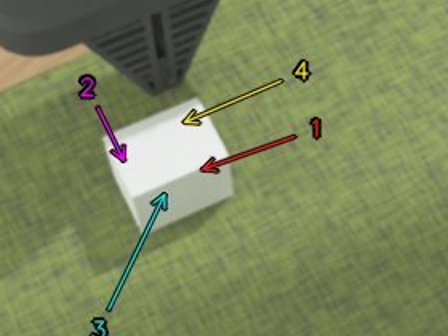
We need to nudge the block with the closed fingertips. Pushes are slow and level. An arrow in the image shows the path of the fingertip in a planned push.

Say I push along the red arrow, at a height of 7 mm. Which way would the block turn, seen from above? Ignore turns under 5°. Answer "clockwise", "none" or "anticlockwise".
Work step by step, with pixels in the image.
The push goes from (294, 136) to (202, 169).
In the image, it goes mostly left.
The center of mass is at (169, 167). Projected to the push's height, it's at (172, 179).
The push's line passes through the center of mass.
Pushing left, through the center of mass, slides it with almost no turn.
Answer: none
